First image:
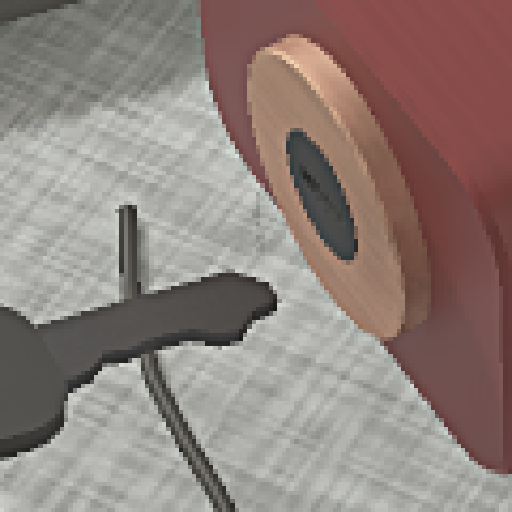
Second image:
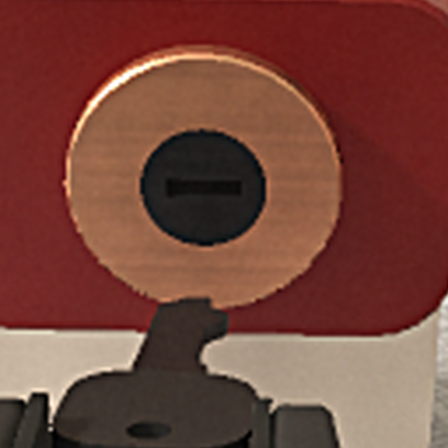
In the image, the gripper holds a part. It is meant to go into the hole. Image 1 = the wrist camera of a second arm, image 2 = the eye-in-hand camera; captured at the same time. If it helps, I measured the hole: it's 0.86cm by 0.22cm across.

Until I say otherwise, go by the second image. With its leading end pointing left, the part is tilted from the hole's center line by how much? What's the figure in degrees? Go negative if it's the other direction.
-4

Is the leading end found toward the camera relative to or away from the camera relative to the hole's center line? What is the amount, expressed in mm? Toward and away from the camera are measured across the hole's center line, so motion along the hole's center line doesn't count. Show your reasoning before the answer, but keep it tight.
The second image: leading end at (199, 305), hole at (203, 188)
The first image: leading end at (272, 296), hole at (321, 195)
Let g be the gap along the axis, d the offset away from the second image's camera, and s the offset to the right in the second image
s ≈ 1.4 mm
In the second image it looks 13.2 mm out along the axis: 0.39 g + 0.92 d - 0.01 s = 13.2
In the first image it looks 8.7 mm out along the axis: 0.96 g + 0.25 d - 0.16 s = 8.7
Solving: g = 6.2 mm, d = 11.7 mm
=> Away, 11.7 mm

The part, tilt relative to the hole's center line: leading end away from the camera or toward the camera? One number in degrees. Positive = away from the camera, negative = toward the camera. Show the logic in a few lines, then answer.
If it were straight, the part would be seen about 28° from end-on
It's seen about 20° from end-on
Its back end leans 28 - 20 = 8° toward the camera, so its leading end points away from the camera
=> 8
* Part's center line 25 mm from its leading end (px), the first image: (44, 363)
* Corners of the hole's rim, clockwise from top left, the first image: (300, 161), (342, 215), (343, 230), (301, 176)
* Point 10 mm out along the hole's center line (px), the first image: (233, 235)
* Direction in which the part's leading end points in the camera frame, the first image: [0.89, -0.26, 0.38]
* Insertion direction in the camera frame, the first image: [0.87, -0.40, 0.30]
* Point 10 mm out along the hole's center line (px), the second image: (198, 224)
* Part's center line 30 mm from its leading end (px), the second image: (162, 407)
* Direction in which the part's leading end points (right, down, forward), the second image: [0.06, -0.37, 0.93]
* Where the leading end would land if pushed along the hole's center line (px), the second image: (202, 280)
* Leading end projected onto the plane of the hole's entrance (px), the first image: (326, 272)
